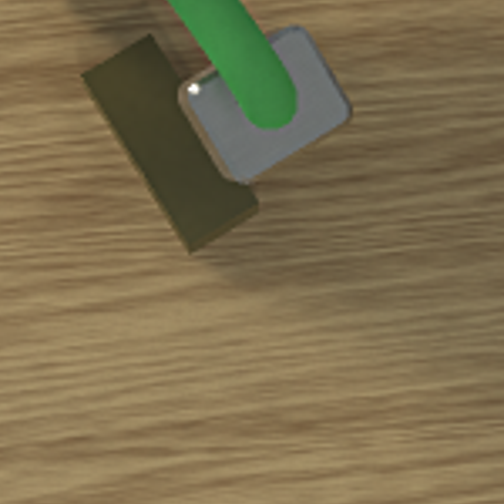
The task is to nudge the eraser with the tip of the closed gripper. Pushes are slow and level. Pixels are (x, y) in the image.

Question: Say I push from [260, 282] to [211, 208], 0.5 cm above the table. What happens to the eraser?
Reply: It slides along with almost no turn.
